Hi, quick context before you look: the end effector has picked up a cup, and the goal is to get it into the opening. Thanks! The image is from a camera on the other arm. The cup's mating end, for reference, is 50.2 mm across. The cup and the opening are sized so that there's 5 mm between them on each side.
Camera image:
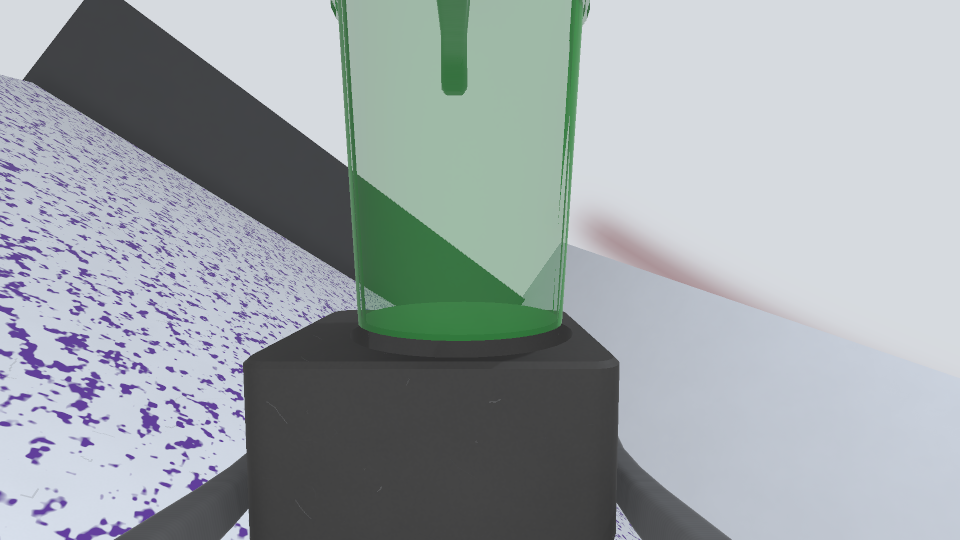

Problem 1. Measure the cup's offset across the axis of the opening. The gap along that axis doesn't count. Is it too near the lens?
Yes
